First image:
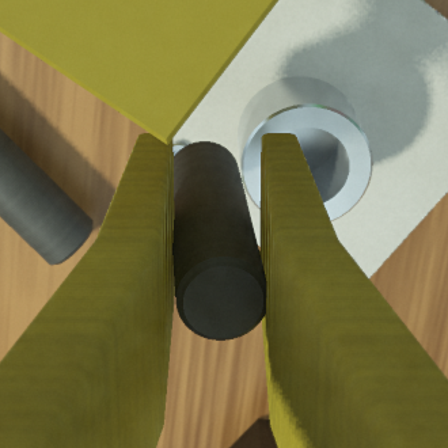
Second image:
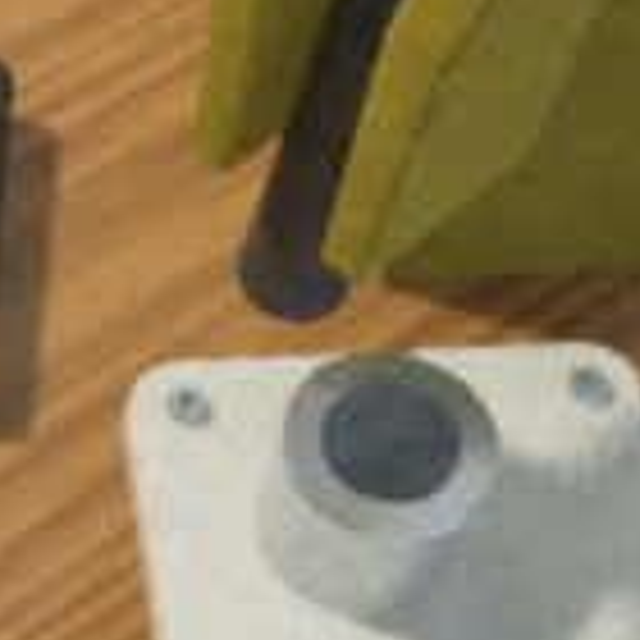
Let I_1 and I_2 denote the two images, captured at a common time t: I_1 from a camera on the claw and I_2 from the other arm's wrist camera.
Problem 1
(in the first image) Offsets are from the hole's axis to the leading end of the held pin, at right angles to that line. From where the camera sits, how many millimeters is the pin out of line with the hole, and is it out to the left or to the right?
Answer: 16 mm, to the left
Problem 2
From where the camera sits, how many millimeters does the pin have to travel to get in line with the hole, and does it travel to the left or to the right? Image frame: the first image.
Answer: 16 mm, to the right
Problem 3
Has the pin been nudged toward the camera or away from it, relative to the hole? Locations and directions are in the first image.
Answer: Toward it
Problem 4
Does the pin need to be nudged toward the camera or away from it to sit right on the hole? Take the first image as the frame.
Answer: Away from it
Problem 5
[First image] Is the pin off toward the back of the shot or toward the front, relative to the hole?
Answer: Toward the front
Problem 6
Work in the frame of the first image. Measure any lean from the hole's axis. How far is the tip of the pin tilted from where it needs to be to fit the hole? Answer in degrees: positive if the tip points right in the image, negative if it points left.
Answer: -3°
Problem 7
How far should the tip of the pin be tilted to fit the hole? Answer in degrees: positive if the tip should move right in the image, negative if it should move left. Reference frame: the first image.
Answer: +3°
